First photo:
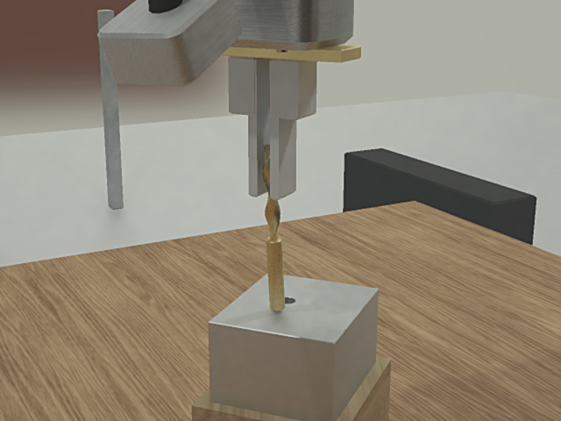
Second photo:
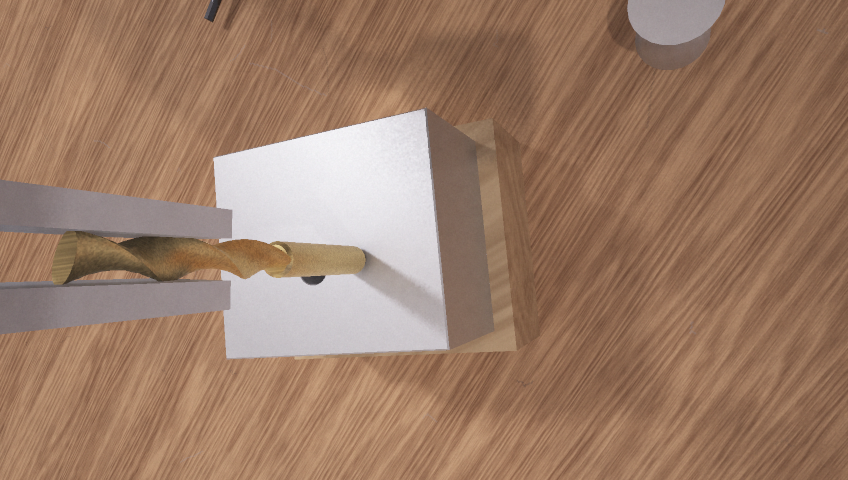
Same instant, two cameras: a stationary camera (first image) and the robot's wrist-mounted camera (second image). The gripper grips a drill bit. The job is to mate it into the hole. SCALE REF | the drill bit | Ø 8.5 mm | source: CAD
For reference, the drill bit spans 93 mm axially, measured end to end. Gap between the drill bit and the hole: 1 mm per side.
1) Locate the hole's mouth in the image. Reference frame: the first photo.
[286, 300]
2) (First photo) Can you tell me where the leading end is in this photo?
[277, 308]
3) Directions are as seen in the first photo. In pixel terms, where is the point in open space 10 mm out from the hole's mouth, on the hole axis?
[286, 283]
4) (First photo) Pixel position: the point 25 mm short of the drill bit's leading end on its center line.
[275, 267]
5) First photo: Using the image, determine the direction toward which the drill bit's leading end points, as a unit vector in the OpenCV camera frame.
[0.04, 0.93, 0.35]
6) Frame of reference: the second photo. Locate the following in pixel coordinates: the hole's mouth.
[312, 268]
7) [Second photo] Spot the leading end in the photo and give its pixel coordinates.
[353, 260]
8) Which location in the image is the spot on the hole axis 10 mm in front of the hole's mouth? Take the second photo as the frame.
[293, 268]
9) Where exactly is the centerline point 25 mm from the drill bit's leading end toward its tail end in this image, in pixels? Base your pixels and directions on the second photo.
[312, 259]
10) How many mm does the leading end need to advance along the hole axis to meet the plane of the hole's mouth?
1 mm
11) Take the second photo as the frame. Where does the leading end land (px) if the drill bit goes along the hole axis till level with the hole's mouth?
[355, 260]
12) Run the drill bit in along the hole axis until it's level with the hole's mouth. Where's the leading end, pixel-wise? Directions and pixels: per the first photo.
[277, 310]
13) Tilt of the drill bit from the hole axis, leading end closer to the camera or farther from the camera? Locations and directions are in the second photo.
farther
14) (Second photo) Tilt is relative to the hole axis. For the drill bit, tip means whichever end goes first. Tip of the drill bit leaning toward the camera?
No
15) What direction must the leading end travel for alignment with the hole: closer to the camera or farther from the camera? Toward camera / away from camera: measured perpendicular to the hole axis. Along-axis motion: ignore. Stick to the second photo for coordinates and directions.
farther
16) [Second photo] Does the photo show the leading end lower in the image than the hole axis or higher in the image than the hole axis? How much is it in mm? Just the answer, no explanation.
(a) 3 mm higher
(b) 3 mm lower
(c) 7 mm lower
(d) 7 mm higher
a
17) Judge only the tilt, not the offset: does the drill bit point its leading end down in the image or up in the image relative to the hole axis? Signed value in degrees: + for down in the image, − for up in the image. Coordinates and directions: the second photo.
0
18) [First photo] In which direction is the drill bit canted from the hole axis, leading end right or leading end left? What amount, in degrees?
3 degrees right
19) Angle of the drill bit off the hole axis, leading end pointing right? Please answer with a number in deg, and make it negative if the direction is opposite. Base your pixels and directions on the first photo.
+3
